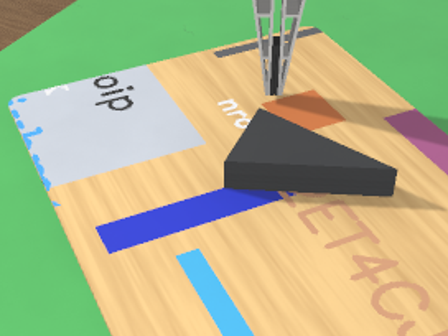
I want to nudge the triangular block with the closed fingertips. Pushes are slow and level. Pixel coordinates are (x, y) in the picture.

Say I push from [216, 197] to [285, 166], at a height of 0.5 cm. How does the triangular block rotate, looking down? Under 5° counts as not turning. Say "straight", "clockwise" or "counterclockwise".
clockwise
